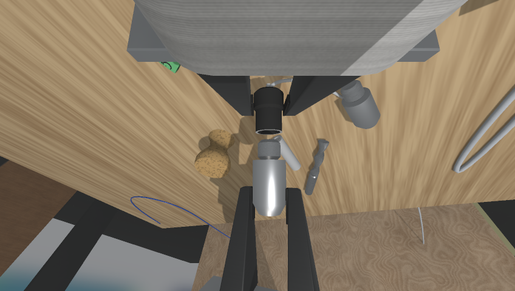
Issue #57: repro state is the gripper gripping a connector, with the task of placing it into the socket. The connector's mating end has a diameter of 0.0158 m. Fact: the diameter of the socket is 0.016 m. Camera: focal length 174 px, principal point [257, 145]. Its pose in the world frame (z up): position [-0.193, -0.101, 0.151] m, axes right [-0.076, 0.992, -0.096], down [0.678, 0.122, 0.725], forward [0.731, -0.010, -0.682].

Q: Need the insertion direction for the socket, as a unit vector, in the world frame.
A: [-0.58, -0.12, -0.80]
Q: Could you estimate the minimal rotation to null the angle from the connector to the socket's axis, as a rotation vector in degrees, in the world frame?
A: [0, 0, 0]
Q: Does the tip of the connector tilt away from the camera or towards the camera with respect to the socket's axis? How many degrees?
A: 0°
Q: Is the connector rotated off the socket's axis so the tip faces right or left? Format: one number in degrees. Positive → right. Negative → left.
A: 0
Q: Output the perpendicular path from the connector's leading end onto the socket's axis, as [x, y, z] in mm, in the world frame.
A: [0.0, 0.0, 0.0]
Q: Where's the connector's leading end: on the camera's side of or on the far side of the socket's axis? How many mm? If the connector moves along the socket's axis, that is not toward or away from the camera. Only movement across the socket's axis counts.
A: Can't tell exactly from this view: somewhere between 5.0 mm to the camera's side and 11.0 mm to the far side. I'd look again from closer, or from another side.
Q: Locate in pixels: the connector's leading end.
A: [268, 140]
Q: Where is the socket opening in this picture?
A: [268, 132]
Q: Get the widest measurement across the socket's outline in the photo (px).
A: 23 px
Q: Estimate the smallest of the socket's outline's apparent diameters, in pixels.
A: 5 px
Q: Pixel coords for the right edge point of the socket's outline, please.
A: [280, 132]
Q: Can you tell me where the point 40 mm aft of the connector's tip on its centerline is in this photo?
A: [269, 199]
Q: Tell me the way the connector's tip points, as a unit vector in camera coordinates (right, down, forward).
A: [0.00, -0.99, 0.12]
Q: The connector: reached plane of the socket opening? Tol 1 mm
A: no
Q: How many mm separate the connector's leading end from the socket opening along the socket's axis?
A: 5.7 mm
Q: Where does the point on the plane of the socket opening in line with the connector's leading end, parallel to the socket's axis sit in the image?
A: [268, 132]
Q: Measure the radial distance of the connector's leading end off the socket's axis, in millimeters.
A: 0.0 mm
